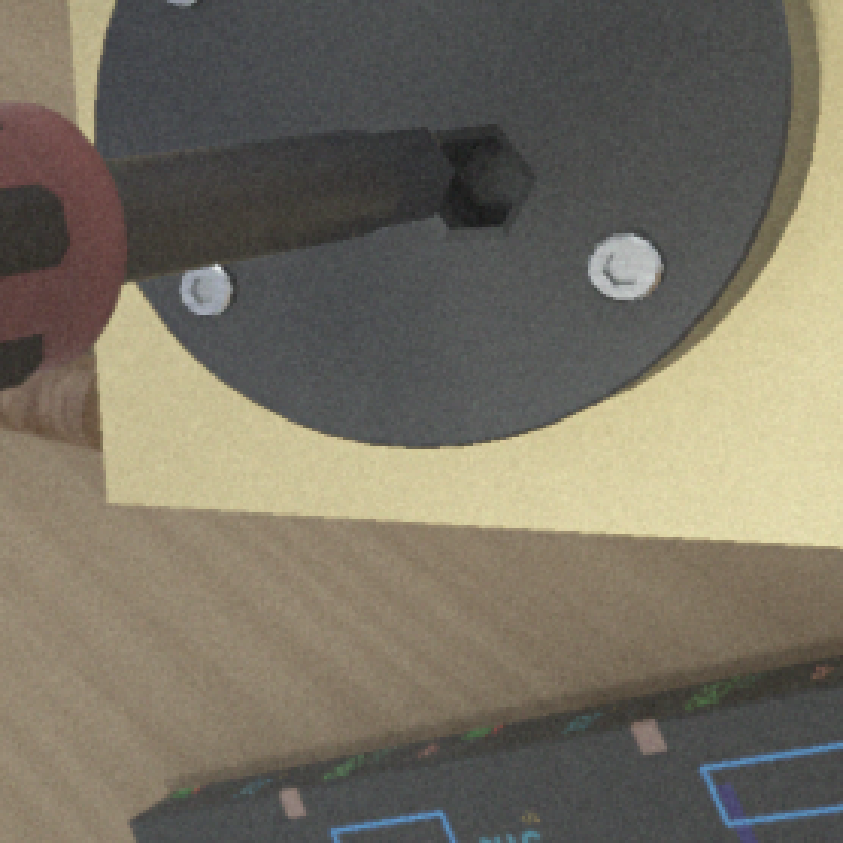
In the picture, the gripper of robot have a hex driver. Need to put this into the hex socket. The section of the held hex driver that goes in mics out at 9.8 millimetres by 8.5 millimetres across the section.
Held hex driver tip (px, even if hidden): [408, 174]
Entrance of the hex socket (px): [468, 184]
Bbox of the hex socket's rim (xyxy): [418, 136, 520, 230]
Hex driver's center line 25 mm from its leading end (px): [254, 199]
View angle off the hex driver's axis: 29.1°
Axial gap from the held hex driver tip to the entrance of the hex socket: 12 mm
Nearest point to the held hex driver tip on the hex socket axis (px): [423, 186]
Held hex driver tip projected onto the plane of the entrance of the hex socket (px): [453, 172]
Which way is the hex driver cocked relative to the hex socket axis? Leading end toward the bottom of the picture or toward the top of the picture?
Up
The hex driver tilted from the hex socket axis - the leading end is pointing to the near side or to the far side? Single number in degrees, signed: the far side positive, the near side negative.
-8.4
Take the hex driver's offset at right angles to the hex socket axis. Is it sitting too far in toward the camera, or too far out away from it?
Too far out away from it
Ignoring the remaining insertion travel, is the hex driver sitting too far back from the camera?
Yes.
